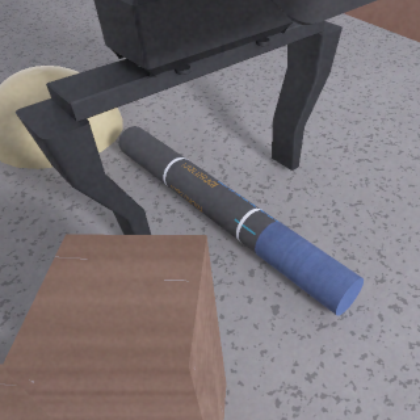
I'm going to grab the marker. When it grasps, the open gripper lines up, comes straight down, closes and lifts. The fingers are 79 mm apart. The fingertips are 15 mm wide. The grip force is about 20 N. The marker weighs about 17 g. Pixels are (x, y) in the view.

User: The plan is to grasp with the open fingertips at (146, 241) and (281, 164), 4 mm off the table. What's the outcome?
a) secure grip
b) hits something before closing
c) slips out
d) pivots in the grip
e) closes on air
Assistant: a
